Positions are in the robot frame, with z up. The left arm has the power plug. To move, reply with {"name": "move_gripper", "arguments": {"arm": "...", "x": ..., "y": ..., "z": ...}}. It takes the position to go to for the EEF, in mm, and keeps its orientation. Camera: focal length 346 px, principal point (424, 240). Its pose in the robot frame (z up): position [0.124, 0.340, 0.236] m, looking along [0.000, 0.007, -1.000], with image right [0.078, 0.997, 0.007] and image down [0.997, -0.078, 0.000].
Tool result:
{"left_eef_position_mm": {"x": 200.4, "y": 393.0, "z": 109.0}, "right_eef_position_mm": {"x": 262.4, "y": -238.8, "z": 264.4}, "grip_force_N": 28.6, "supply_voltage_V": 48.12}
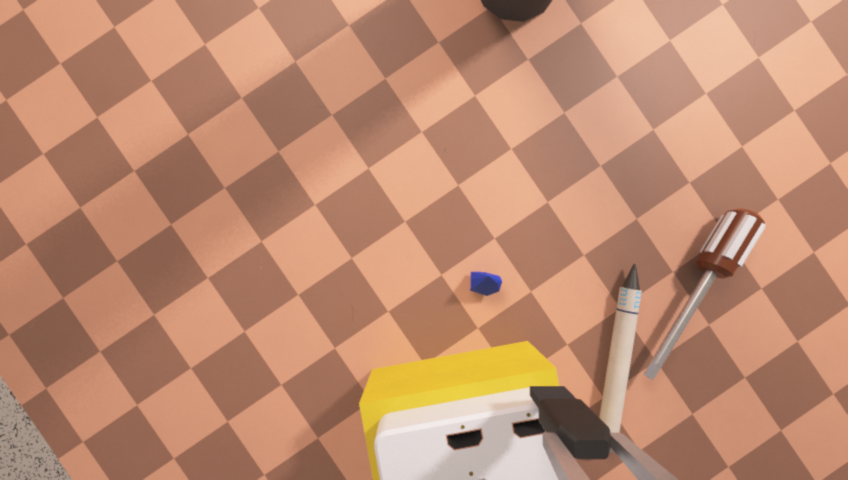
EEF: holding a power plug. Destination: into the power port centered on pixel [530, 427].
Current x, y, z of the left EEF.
{"x": 200.4, "y": 393.0, "z": 109.0}
